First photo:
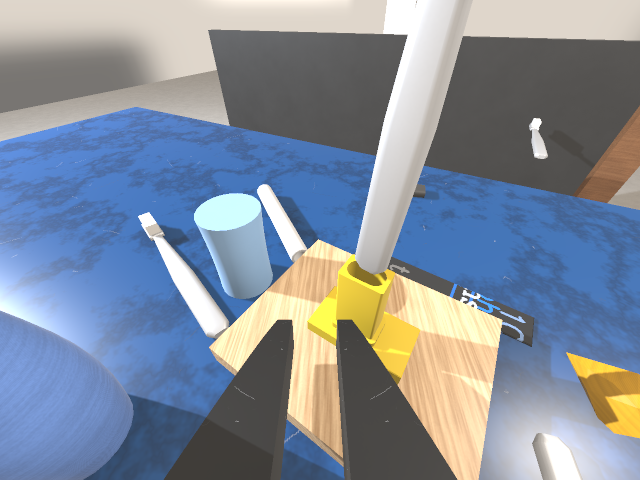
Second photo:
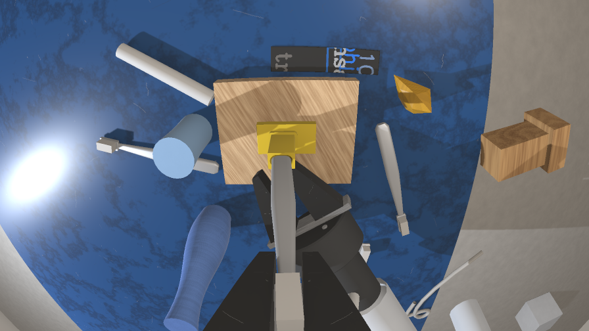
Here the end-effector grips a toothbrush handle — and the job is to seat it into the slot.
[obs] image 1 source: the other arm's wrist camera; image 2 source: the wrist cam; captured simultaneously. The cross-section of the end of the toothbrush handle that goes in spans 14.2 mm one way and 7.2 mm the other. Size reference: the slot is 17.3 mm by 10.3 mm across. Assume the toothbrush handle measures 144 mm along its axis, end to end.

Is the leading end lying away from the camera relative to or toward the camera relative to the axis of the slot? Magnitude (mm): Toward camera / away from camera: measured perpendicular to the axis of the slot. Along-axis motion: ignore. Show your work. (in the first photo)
The first photo: leading end at [369, 268], slot at [366, 272]
The second photo: leading end at [281, 158], slot at [281, 161]
Let g be the gap along the axis, d the offset away from the first photo's camera, and s the offset to the right in the first photo
s ≈ 0.7 mm
In the first photo it looks 2.1 mm out along the axis: 0.67 g + 0.74 d = 2.1
In the second photo it looks -2.1 mm out along the axis: 0.46 g - 0.81 d - 0.37 s = -2.1
Solving: g = 0.4 mm, d = 2.5 mm
Answer: 2.5 mm away
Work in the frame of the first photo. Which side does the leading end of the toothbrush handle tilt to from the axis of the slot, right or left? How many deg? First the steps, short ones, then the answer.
Leading end at [369, 268]
50 mm back along its center line: [400, 155]
If it were straight, that would be at [389, 154]
The difference has a component of 11.0 px right
At about 3.48 px/mm, that's 11.0 / 3.48 = 3.2 mm
Its rear end leans asin(3.2 / 50) = 4° that way, so its leading end points left
Answer: 4° left
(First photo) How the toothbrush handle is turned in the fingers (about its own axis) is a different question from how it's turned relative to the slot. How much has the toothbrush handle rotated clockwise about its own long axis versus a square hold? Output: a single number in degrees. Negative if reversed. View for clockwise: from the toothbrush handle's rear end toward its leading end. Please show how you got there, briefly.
Across its leading end, its midline runs from [360, 263] to [378, 272]
Square in the fingers, that would run from [360, 263] to [378, 272]
So it's rolled about 0°
Answer: 0
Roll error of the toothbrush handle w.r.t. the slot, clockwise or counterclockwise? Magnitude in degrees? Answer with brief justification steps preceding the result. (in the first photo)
Across its leading end, its midline runs from [360, 263] to [378, 272]
Matched to the slot, that would run from [360, 263] to [378, 272]
So it's rolled about 0°
Answer: 0°
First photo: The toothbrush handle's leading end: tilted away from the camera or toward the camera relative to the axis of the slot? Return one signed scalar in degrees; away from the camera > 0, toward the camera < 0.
0
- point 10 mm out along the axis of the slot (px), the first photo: [369, 255]
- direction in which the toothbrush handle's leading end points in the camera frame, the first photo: [-0.06, 0.74, 0.68]
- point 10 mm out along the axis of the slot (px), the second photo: [280, 167]
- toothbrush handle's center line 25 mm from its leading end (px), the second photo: [281, 174]
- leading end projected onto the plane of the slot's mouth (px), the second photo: [281, 157]
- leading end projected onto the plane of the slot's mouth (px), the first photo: [369, 268]
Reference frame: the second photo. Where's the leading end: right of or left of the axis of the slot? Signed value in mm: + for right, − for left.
-0.4
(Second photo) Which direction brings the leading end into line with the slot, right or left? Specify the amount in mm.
0.4 mm right
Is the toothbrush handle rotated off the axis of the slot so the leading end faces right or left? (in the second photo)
left
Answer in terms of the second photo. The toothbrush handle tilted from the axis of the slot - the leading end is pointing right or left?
left
